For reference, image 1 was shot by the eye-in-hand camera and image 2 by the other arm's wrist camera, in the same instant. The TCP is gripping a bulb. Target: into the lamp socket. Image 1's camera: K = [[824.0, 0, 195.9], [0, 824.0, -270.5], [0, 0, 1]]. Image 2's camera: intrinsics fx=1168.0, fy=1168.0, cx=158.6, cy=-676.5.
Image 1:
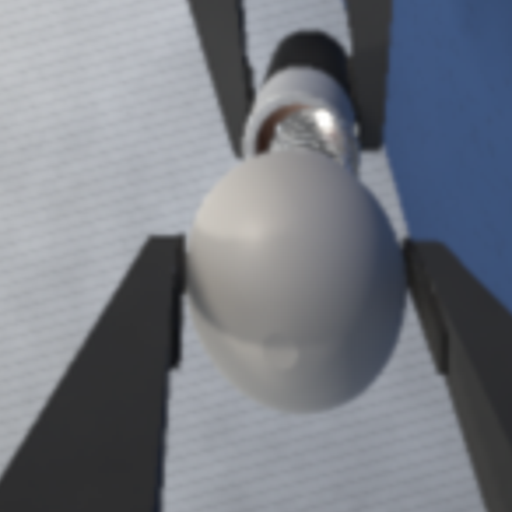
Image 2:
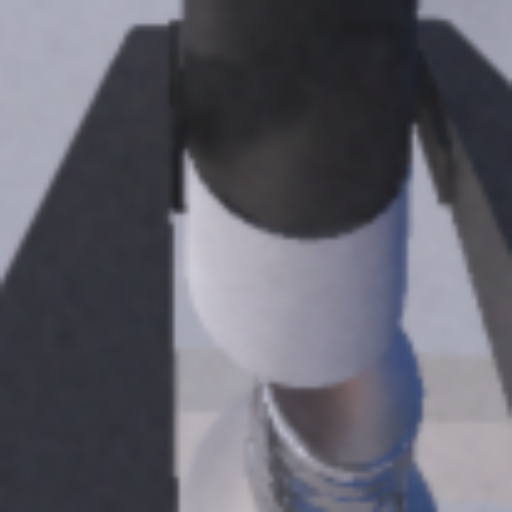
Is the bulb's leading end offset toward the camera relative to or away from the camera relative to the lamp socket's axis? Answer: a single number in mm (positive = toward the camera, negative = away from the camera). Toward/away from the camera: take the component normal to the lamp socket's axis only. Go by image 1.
3.4

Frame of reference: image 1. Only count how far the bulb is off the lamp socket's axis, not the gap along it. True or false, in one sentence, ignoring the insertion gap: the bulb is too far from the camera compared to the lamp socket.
False, it is not too far from the camera.

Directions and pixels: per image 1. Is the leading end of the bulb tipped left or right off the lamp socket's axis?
Right

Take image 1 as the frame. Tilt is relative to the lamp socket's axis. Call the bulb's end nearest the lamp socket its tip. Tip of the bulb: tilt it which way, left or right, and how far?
2° to the left

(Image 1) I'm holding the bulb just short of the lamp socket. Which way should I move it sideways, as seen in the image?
Left.

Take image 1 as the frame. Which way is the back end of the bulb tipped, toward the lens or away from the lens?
Away from the lens

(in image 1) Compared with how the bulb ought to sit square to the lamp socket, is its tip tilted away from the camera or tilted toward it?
Toward it
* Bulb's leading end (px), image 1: (316, 150)
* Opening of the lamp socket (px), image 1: (298, 150)
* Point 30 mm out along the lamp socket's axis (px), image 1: (284, 237)
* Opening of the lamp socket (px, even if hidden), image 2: (295, 267)
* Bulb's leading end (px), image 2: (341, 367)
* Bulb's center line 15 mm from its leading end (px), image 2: (323, 473)
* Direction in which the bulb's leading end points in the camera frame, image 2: [0.05, -0.94, -0.35]
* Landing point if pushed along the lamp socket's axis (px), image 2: (342, 298)
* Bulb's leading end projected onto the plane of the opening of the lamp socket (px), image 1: (318, 133)
